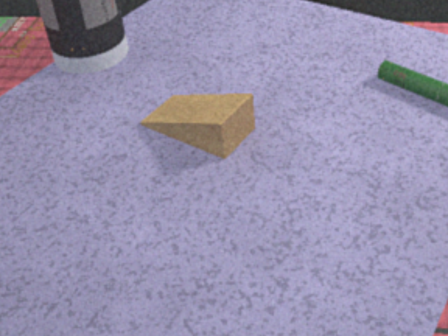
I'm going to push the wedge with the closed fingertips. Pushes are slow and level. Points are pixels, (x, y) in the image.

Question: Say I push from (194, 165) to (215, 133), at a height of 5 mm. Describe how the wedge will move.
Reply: It slides, and turns counterclockwise by about 25° (seen from above).
